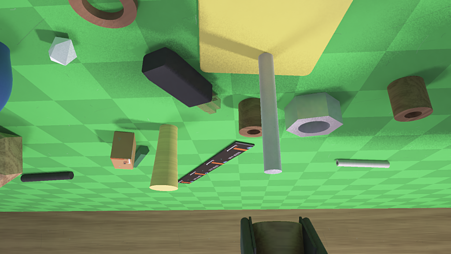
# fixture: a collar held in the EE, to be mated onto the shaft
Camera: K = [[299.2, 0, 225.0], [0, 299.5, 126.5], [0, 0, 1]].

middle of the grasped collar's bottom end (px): (276, 224)
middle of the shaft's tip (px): (272, 171)
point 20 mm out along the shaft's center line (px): (276, 219)
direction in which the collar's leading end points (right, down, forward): [0.02, -0.91, 0.42]
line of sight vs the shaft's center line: 75 degrees
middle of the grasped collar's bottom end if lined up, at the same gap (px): (276, 224)
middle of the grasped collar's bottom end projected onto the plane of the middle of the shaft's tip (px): (273, 170)
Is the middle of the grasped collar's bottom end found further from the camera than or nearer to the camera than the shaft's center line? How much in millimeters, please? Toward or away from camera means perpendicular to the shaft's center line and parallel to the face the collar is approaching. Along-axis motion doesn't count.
nearer, 2 mm
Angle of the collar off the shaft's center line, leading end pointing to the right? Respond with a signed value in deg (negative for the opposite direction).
+1
